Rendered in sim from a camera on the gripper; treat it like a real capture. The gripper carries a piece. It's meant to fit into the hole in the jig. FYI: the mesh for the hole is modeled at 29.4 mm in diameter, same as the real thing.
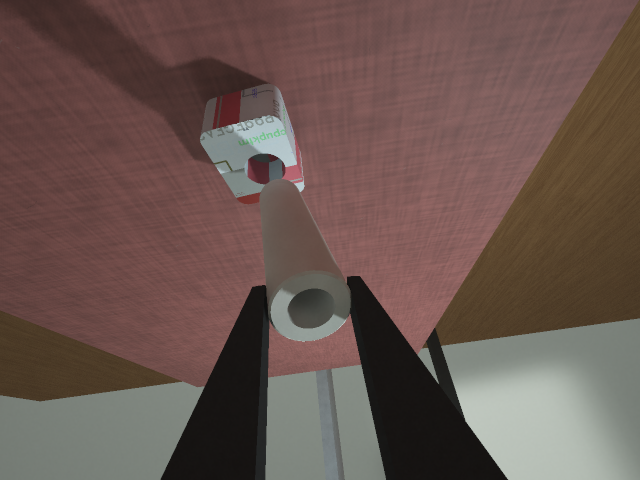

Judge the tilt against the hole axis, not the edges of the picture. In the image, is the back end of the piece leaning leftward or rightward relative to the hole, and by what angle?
Rightward, 3°
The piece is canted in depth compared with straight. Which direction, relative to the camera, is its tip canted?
Away from the camera
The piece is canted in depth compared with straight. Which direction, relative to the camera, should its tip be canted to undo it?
Toward the camera
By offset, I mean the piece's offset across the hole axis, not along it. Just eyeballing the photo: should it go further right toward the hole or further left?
It should go further left.
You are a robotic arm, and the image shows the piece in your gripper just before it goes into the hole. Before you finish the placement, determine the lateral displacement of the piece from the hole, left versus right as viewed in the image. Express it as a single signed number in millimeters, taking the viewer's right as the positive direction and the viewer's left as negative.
+10 mm
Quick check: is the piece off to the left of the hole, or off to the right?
It's off to the right.
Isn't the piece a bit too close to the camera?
No
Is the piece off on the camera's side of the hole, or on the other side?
the other side
